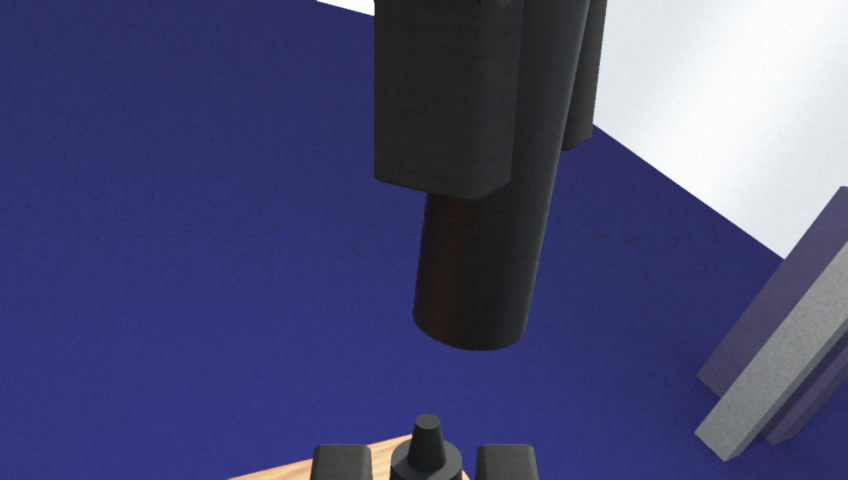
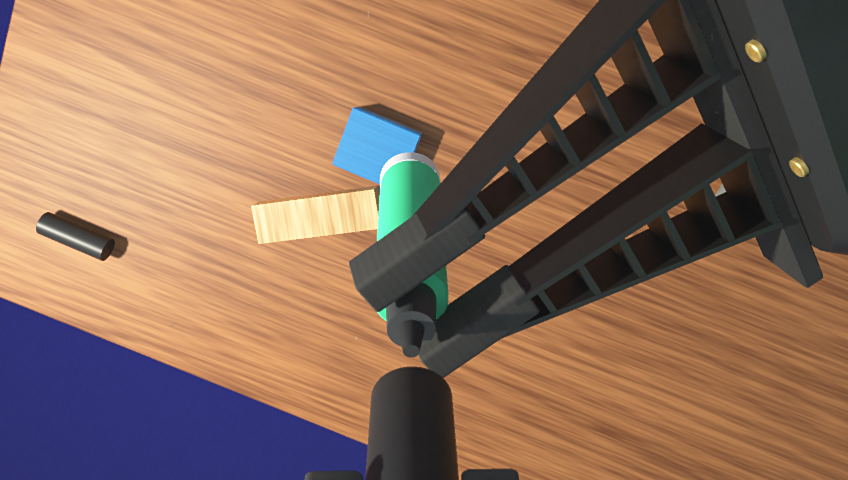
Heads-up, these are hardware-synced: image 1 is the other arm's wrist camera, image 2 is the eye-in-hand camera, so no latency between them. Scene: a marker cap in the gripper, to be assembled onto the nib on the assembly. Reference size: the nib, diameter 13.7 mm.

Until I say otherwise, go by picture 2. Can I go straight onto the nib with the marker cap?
No. Swing the marker cap's tail end 5° further from the camera, pivoting on its leading end. Shift the marker cap 7 mm further from the camera. Then slide it straight on.
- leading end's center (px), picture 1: [468, 319]
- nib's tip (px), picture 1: [427, 421]
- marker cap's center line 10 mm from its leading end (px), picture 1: [477, 261]
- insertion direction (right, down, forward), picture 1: [-0.03, 0.92, 0.38]
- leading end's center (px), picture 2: [411, 397]
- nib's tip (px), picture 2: [411, 351]
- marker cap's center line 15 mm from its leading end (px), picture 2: [412, 449]
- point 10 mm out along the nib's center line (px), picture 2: [411, 381]
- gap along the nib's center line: 22 mm
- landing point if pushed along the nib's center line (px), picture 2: [411, 330]
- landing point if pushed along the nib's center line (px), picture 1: [462, 435]
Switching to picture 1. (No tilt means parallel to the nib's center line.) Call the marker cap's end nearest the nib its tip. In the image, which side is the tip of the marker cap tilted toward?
Left
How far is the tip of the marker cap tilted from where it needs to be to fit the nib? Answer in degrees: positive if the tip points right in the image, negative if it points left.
-5°
